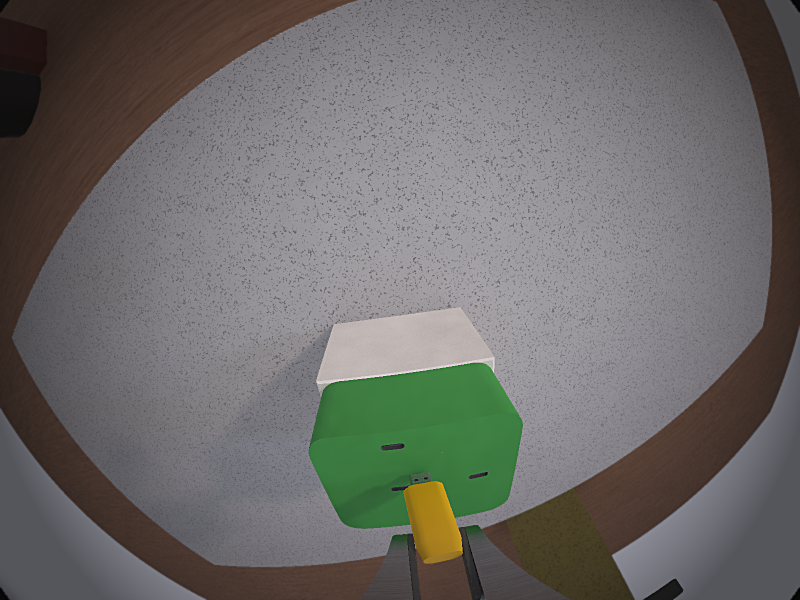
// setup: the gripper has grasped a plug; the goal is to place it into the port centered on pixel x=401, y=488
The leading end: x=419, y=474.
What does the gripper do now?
Swing the plug's back end 5 degrees left, pivoting on its leading end. Turn it 4 degrees counterclockwise, as seen from its back end. Move the plug 7.8 mm left and 10.6 mm away from the camera. Then slide it straight in.
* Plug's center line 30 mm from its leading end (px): x=438, y=539
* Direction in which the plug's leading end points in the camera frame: [-0.16, -0.31, 0.94]
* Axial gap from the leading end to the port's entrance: 1.8 mm
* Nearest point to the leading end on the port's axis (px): x=401, y=491
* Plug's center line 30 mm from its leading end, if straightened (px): x=429, y=541
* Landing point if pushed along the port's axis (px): x=418, y=471
